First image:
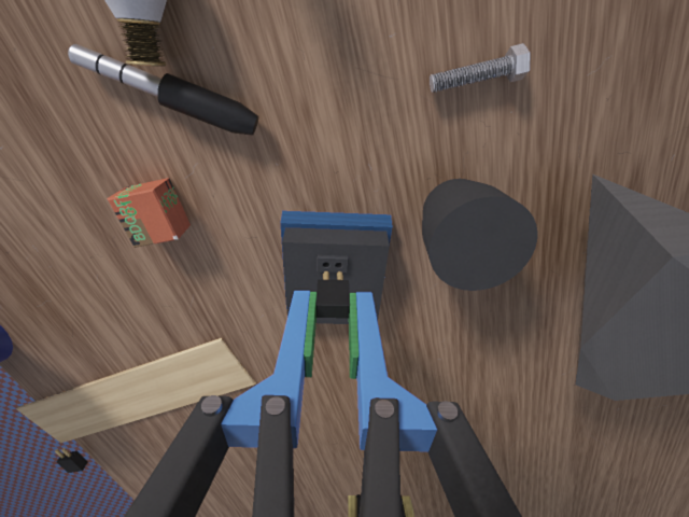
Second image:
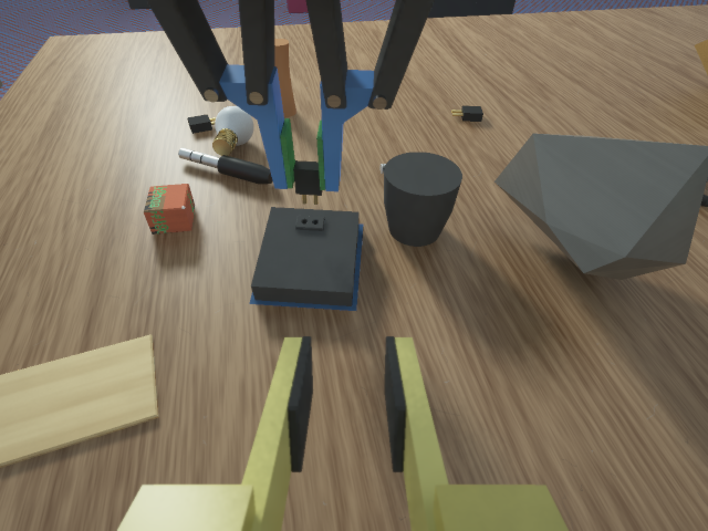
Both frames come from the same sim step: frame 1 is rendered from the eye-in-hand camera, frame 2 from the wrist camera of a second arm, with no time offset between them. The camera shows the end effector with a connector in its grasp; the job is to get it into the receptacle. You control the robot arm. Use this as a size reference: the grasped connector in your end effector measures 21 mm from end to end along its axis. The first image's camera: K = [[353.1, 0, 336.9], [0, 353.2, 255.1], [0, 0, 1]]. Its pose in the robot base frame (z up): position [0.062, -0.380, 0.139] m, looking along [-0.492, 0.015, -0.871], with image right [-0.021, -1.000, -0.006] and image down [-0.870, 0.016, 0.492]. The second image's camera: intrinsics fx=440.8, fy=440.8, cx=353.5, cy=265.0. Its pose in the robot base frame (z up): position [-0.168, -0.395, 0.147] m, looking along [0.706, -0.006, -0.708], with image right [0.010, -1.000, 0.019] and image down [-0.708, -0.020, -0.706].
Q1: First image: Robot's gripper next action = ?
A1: Tilt the connector's tail end 2° farther from the camera, pivoting on its tip. Shift the connector 3.2 mm farther from the camera. Then guide it straight in.

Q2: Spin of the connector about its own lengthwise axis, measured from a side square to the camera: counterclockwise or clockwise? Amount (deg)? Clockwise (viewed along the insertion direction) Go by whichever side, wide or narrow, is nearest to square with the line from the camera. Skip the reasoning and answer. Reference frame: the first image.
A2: clockwise, 1°
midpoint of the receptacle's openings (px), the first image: (332, 265)
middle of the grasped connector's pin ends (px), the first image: (333, 273)
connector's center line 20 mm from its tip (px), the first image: (332, 310)
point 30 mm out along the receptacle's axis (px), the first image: (330, 321)
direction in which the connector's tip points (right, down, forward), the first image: [-0.01, -0.57, 0.82]
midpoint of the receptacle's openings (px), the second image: (310, 221)
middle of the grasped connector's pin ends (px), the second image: (310, 203)
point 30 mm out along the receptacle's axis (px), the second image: (304, 170)
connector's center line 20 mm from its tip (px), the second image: (308, 166)
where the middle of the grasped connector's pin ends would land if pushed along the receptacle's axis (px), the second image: (311, 216)
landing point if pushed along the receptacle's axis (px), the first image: (333, 259)

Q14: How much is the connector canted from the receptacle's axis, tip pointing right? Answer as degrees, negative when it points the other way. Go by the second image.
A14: -1
